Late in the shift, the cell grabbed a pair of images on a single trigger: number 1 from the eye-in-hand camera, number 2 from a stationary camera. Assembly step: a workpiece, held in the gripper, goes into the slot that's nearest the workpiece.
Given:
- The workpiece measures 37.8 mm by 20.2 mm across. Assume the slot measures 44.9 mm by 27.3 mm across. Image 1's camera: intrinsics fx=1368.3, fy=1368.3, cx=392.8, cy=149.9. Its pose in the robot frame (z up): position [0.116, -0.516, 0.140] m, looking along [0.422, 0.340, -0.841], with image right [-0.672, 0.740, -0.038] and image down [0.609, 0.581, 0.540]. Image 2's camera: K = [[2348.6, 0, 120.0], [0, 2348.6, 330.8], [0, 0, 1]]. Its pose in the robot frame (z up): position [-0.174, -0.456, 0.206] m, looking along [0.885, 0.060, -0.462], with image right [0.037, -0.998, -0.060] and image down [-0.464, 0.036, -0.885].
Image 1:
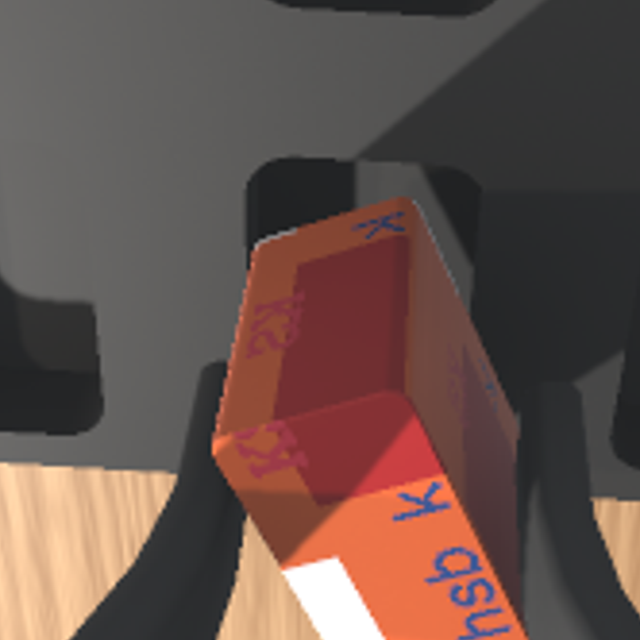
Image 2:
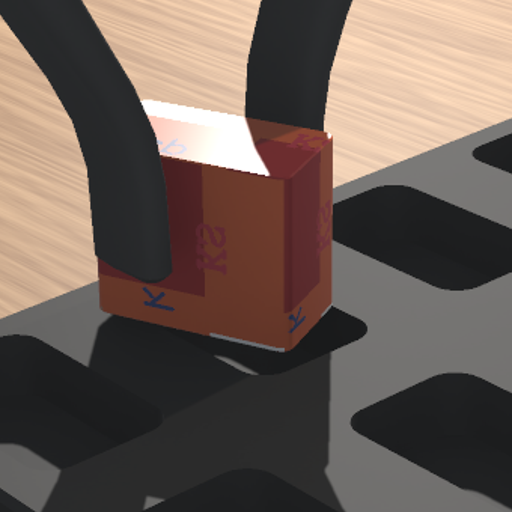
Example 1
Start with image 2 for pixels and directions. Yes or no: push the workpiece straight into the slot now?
No. Turn the workpiece 24 deg clockwise, as seen from its back end. Shift the workpiece 4.1 mm right. Then slide it straight in.
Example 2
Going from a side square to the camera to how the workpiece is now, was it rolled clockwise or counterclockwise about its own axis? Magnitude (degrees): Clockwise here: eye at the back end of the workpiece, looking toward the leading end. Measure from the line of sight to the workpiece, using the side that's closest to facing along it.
clockwise, 27 deg
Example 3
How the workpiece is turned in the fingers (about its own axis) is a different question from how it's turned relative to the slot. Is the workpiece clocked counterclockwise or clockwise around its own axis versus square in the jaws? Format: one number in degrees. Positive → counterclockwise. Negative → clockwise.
24
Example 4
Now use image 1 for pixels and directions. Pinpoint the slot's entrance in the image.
x=361, y=317
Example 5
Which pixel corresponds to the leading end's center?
x=390, y=341
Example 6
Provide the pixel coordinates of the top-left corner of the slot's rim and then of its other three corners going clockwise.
x=244, y=153, x=491, y=168, x=461, y=459, x=249, y=446
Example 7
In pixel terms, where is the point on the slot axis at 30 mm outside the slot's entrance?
x=343, y=508
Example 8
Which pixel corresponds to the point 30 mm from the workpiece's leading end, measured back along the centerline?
x=379, y=529
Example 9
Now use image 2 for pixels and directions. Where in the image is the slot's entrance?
x=238, y=312
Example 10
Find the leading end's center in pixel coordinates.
x=215, y=307
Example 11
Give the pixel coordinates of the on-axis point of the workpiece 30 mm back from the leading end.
x=212, y=154
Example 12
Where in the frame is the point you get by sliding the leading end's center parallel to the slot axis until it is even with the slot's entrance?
x=215, y=315
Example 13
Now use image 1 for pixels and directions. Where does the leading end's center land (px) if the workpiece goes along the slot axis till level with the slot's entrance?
x=391, y=332
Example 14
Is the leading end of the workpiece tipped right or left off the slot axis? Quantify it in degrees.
0 deg
